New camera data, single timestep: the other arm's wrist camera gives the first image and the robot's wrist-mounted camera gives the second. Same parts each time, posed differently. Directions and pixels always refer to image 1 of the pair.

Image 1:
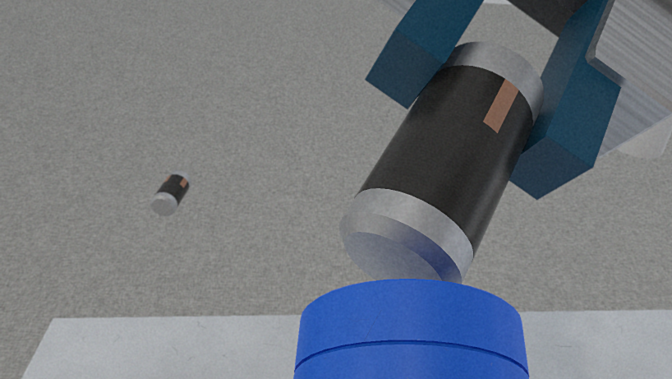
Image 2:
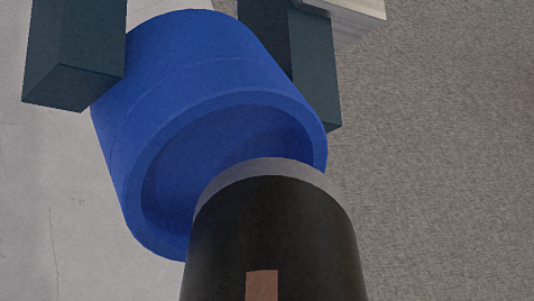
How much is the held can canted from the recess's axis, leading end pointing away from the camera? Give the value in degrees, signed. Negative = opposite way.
1

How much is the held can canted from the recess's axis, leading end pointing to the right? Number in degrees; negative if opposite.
-25

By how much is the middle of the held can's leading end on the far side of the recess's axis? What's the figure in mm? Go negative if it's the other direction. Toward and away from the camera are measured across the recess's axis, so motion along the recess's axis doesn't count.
-1

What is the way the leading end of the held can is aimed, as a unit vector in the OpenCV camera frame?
[-0.46, 0.73, -0.50]

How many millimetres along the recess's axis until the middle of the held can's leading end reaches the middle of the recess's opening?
9 mm

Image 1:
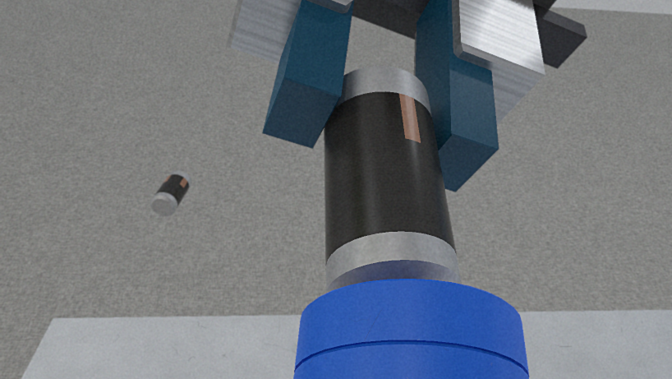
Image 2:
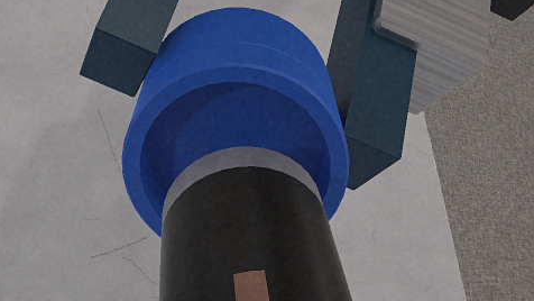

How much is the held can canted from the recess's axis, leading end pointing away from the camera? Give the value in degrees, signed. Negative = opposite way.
0

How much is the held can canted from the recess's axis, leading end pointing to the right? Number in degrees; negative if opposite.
6

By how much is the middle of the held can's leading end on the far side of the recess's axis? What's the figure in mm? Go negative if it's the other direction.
2

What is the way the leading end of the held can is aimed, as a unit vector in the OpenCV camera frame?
[0.06, 0.80, -0.60]

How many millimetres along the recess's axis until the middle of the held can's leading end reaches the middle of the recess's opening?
4 mm

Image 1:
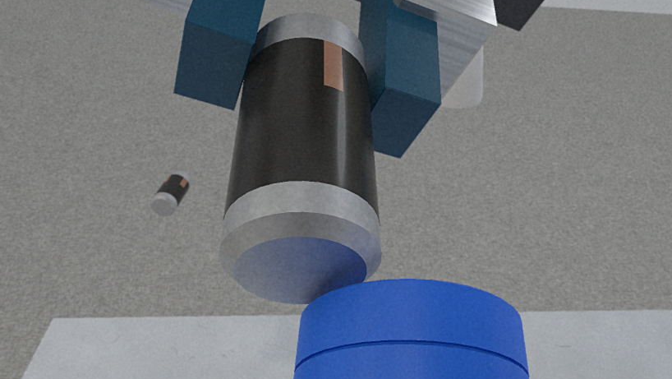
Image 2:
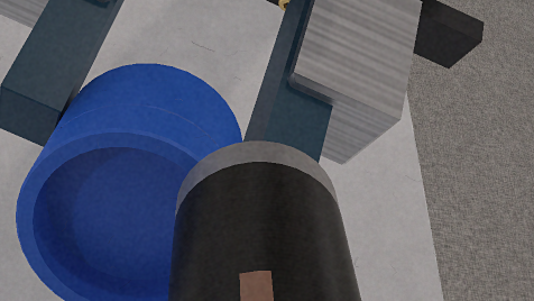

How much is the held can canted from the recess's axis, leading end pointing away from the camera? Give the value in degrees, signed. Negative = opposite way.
-4

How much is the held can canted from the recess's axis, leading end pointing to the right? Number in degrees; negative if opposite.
5

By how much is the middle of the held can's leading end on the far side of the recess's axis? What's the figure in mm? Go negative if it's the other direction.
-12

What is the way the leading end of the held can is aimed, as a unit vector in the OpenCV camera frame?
[0.05, 0.76, -0.64]

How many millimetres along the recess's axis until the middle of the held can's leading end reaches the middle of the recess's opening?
1 mm

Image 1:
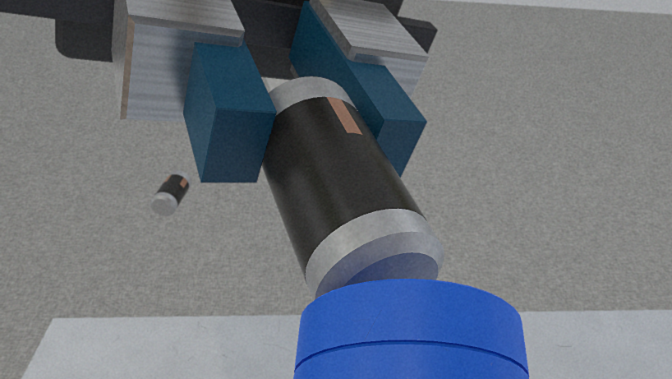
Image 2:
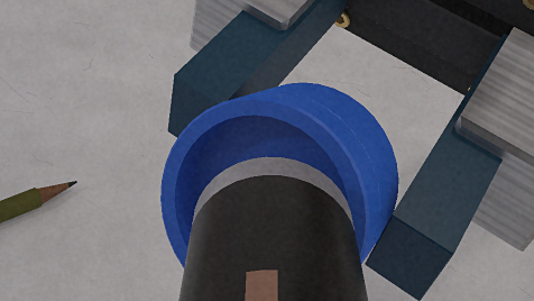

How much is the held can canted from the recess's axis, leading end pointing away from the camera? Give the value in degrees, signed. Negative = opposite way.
-8

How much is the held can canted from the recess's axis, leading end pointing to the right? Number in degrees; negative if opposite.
24

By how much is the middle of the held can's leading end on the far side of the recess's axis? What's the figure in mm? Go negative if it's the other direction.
-2

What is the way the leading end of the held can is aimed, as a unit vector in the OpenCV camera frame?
[0.37, 0.65, -0.66]

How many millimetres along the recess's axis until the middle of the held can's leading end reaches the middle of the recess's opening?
4 mm

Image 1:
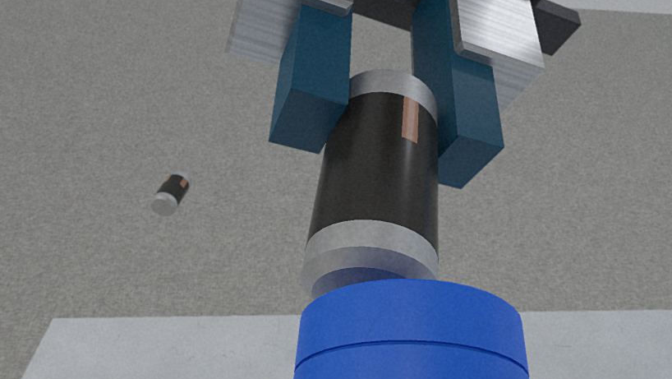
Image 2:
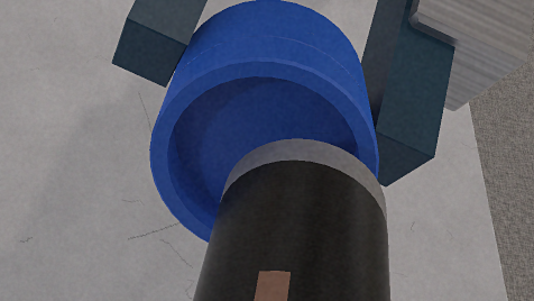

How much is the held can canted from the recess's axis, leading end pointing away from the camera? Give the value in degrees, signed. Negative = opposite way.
-6

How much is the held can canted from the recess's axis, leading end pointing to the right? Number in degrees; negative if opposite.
-2

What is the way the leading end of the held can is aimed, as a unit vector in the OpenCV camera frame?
[-0.08, 0.74, -0.67]

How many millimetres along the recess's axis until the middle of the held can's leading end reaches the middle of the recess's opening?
4 mm
